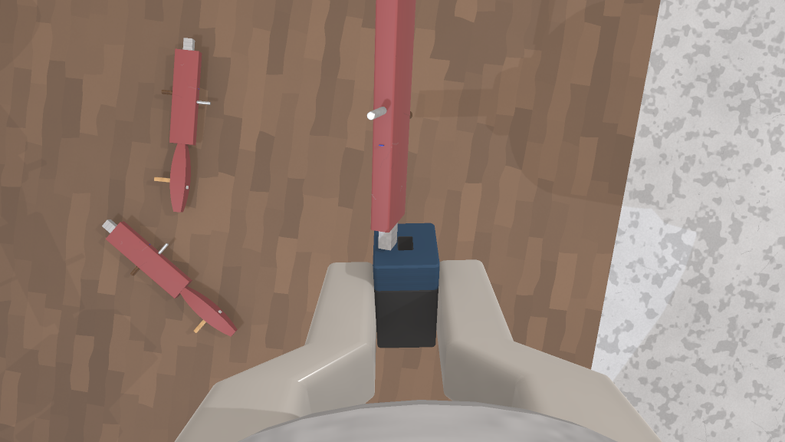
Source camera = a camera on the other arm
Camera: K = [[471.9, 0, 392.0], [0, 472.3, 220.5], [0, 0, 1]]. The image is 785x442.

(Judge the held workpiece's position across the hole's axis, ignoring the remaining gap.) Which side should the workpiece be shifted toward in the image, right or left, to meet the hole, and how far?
Right, 3.6 mm
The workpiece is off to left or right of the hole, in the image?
Left
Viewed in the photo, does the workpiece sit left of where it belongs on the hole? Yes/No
Yes
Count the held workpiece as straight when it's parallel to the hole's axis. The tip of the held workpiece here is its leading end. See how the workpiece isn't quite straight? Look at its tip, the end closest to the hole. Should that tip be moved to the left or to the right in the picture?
Right
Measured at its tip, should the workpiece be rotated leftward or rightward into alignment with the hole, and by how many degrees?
Rightward, 3°
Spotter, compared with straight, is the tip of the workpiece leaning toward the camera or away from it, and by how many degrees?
Toward the camera, 13°
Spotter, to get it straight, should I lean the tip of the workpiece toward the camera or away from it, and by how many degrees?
Away from the camera, 13°
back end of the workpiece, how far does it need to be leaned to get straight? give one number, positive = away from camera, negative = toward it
-13°
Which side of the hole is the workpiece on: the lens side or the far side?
the lens side
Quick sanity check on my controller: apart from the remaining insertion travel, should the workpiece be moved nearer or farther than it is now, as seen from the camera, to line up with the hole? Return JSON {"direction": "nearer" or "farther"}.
{"direction": "farther"}
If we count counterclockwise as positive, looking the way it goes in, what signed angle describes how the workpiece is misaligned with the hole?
-18°
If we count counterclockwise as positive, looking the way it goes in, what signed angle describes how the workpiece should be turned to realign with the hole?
18°
